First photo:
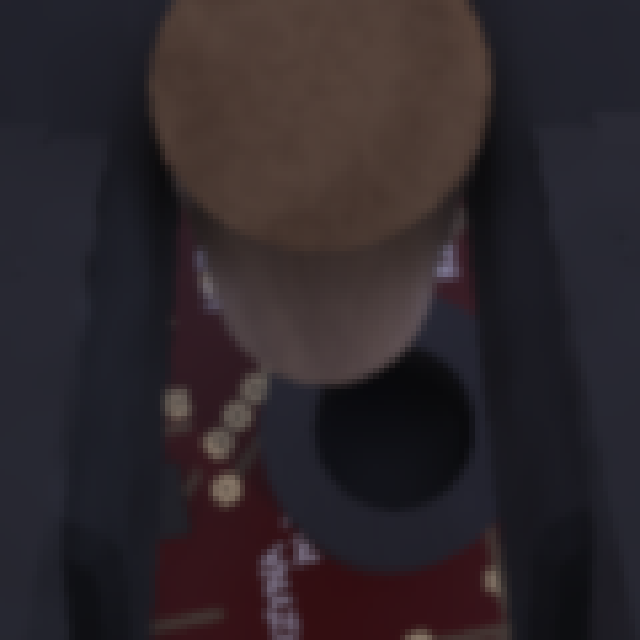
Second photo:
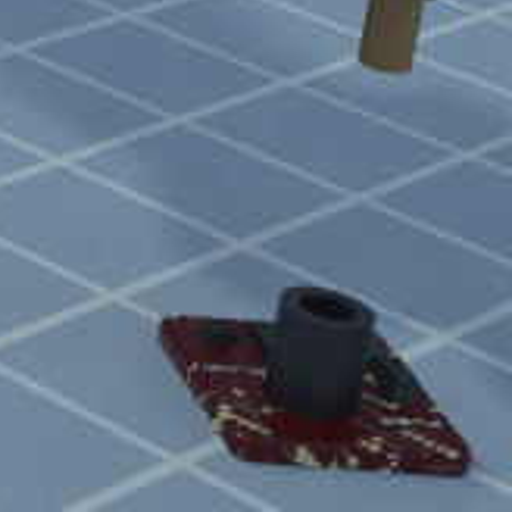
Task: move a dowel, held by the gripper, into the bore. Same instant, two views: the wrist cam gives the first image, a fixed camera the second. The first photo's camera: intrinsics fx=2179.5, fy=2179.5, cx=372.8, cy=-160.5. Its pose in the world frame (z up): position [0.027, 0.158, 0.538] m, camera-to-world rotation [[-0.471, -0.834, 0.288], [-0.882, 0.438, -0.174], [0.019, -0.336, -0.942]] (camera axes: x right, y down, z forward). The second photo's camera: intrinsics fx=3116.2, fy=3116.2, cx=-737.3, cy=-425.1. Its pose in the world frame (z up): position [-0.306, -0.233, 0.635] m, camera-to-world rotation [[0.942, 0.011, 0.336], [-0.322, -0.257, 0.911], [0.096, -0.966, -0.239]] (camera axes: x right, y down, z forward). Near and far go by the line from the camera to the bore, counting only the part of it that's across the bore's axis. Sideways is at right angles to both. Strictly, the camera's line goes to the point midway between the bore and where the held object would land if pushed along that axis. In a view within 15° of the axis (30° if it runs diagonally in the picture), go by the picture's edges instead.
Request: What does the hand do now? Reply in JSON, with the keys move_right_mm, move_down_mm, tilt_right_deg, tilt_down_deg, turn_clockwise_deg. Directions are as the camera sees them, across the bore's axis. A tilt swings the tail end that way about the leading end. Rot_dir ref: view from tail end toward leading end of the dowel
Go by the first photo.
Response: {"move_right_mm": 3.9, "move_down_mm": 2.3, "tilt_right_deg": 0, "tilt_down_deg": 0, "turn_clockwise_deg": 0}
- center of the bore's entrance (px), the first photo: (394, 426)
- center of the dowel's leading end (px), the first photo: (323, 272)
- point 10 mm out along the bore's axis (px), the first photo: (399, 410)
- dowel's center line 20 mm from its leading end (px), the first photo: (322, 172)
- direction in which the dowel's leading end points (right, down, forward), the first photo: [-0.02, 0.34, 0.94]
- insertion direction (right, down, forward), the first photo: [-0.02, 0.34, 0.94]
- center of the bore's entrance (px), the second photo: (327, 307)
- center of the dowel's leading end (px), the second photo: (384, 63)
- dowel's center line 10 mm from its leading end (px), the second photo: (395, 6)
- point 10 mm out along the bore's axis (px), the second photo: (338, 252)
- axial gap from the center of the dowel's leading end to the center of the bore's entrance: 42 mm
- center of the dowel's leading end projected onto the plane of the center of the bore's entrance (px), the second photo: (338, 299)
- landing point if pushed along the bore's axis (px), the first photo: (325, 384)
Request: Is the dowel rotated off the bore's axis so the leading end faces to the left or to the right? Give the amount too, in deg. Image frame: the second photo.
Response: 0 degrees
